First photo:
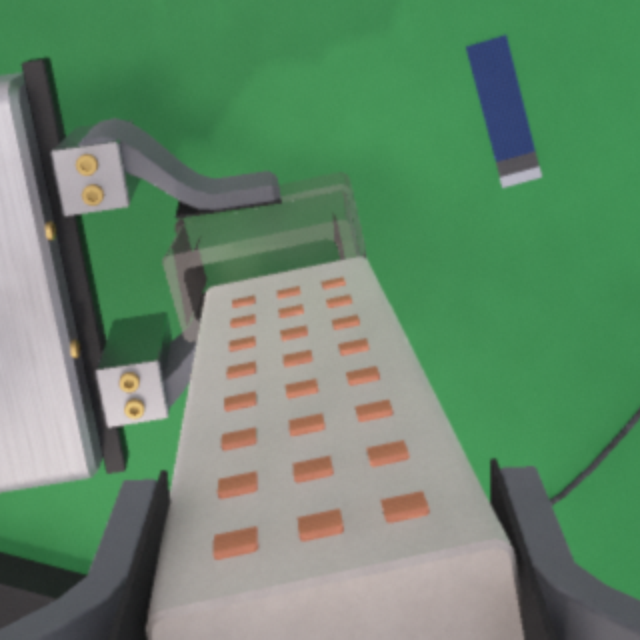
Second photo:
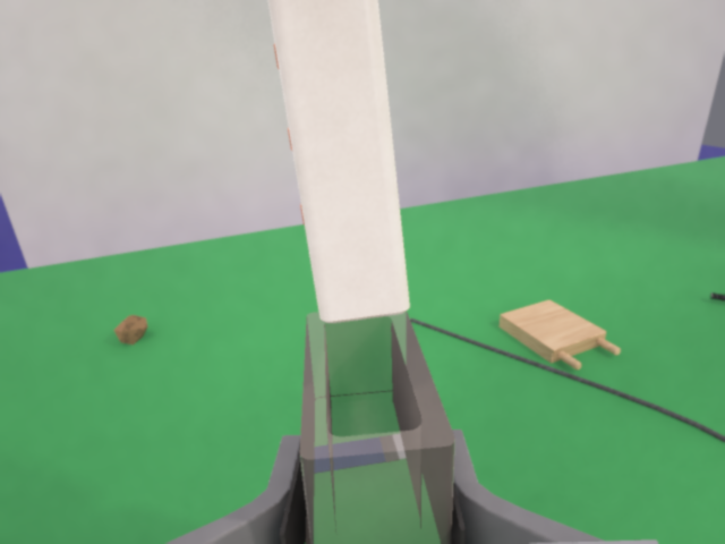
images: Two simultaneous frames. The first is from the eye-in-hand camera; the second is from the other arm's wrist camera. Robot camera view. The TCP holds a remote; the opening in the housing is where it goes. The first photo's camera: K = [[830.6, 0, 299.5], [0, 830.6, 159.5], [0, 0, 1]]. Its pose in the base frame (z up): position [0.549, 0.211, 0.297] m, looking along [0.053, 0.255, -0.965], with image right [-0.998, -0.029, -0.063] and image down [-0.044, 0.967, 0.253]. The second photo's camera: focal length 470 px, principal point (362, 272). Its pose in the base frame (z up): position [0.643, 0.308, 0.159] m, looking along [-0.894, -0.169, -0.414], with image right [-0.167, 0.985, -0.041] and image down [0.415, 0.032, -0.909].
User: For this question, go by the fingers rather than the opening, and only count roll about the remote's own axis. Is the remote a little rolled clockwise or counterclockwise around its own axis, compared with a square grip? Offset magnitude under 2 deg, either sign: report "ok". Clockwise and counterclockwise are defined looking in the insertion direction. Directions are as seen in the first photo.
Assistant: Counterclockwise

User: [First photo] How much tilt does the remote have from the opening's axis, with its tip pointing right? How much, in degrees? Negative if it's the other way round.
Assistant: -4.0

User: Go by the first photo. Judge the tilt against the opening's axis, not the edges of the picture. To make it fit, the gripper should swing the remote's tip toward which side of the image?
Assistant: Right

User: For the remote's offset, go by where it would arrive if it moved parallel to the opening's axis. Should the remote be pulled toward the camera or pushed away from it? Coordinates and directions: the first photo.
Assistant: pushed

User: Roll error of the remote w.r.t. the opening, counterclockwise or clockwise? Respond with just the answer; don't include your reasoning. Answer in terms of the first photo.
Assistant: Clockwise

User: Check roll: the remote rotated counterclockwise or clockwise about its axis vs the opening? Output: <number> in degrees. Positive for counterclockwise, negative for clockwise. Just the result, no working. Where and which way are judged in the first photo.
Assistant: -2.0

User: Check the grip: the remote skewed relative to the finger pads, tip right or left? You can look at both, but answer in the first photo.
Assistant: Left

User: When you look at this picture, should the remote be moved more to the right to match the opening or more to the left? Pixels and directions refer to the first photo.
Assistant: left

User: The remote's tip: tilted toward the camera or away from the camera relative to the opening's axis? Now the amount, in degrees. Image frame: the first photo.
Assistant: 6.1 deg away
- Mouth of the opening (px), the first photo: (264, 282)
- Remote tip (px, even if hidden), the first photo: (292, 301)
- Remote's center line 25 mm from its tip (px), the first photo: (297, 340)
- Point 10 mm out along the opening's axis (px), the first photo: (262, 298)
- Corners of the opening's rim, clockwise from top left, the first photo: (181, 269), (335, 237), (348, 294), (196, 325)
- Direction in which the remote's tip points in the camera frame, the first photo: [-0.06, -0.15, 0.99]
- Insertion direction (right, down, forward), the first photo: [0.03, -0.25, 0.97]
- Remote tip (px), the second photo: (361, 283)
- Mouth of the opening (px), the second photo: (364, 363)
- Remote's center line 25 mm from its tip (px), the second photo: (344, 154)
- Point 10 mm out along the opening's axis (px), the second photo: (362, 318)
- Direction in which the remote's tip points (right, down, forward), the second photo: [0.13, 0.95, 0.29]
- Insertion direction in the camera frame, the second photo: [0.04, 0.92, 0.38]
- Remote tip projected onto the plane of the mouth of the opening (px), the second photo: (364, 344)
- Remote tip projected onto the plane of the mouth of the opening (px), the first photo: (294, 277)
